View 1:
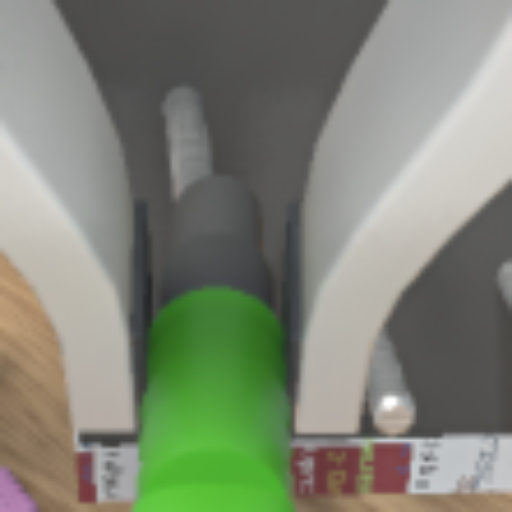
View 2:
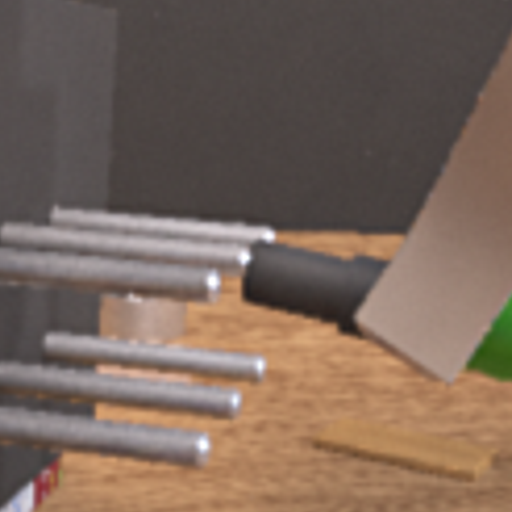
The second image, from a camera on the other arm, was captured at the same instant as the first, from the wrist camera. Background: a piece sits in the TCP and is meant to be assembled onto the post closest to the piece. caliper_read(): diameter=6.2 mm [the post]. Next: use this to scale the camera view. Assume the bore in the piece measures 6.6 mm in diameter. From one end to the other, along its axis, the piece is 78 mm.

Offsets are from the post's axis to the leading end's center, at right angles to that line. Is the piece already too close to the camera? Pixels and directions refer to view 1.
Yes

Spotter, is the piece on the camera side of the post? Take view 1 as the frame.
Yes

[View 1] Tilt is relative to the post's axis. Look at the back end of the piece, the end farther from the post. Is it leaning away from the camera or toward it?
Away

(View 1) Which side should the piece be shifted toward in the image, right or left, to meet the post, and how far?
Left, 2.4 mm

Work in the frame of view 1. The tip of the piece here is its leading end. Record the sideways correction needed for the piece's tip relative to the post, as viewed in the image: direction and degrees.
Left, 5°

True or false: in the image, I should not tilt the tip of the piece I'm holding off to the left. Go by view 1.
False
